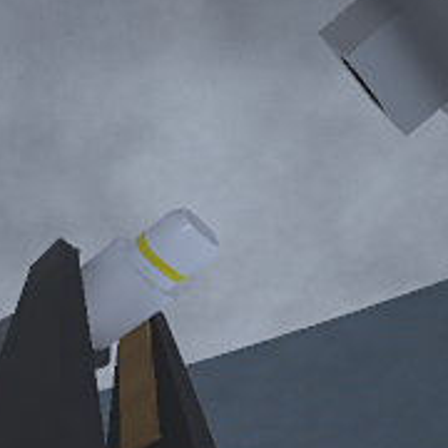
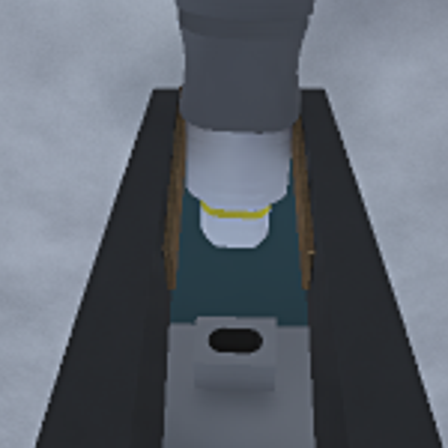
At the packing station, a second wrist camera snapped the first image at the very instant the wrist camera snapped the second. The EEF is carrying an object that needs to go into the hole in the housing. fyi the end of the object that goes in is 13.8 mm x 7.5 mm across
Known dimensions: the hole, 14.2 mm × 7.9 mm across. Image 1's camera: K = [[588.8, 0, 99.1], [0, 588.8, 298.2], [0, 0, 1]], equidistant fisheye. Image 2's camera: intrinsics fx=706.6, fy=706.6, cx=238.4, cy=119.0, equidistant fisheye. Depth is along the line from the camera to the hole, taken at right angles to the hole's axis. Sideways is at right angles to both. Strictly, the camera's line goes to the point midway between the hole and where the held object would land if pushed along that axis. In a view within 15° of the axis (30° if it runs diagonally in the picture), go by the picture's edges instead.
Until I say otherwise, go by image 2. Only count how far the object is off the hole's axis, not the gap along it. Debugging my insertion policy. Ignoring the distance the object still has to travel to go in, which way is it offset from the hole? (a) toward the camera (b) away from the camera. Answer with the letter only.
a
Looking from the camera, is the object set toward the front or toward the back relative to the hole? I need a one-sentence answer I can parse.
It is set toward the front.
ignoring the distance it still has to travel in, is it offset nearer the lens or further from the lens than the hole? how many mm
nearer the lens, 1.9 mm
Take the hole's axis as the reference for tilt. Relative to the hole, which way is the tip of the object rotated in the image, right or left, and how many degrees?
Left, 2 degrees
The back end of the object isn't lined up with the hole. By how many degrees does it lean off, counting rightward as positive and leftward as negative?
+2°
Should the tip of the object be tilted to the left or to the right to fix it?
The tip should be tilted to the right.
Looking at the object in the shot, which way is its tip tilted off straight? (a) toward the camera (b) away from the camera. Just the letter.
a
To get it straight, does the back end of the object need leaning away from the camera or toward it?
Toward the camera
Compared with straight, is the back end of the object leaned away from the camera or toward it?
Away from the camera
